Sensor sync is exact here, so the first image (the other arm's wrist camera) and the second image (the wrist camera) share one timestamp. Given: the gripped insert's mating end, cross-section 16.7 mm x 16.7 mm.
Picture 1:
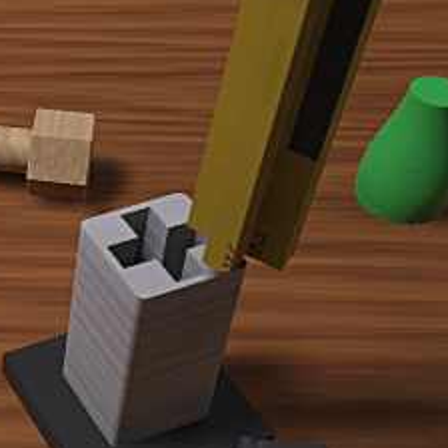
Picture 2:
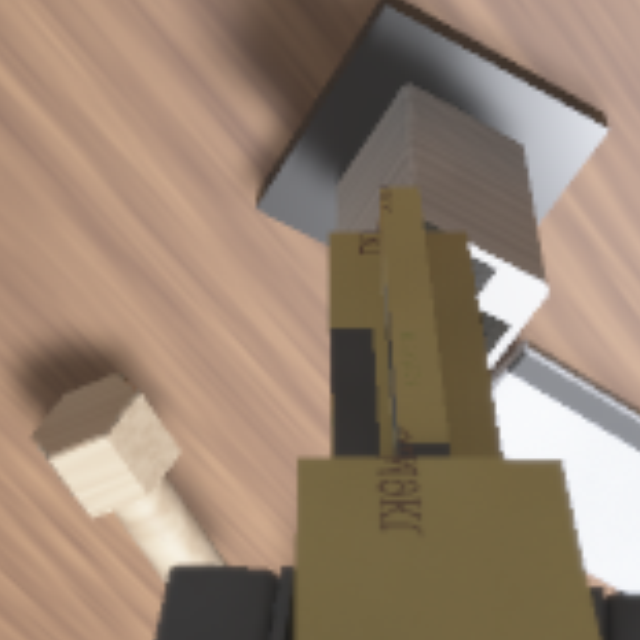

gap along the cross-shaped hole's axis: 1.5 mm
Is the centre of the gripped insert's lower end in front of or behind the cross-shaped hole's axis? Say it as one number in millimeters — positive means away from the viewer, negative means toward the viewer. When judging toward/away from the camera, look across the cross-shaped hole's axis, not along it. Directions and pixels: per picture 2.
-10.9
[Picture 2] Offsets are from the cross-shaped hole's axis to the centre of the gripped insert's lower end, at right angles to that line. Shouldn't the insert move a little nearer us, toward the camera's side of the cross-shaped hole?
No
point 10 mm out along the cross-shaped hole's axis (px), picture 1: (171, 197)
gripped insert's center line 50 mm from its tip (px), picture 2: (417, 484)
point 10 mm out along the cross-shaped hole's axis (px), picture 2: (442, 355)
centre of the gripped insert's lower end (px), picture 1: (238, 243)
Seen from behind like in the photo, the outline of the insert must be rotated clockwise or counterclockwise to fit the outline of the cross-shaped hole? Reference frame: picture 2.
clockwise
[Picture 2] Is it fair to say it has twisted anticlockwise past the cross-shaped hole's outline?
Yes
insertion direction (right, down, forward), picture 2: [0.00, -0.56, 0.83]
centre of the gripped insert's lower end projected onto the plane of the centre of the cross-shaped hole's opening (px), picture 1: (236, 250)
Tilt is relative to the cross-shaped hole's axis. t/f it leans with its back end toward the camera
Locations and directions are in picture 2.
true
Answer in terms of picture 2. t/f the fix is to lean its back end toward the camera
false
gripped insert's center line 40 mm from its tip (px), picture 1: (297, 41)
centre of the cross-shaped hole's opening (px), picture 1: (162, 243)
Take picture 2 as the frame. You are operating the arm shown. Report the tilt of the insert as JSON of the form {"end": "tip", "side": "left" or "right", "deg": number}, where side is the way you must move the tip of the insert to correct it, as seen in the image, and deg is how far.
{"end": "tip", "side": "right", "deg": 2}
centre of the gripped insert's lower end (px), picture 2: (397, 245)
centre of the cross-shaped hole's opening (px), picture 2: (439, 311)
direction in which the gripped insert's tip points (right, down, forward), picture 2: [-0.02, -0.52, 0.85]
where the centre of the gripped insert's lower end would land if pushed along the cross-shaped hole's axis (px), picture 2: (396, 239)
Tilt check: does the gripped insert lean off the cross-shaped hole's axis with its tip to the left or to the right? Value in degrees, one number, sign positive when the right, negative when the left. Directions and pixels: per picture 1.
-2
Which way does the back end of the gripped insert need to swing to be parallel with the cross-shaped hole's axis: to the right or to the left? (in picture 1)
left
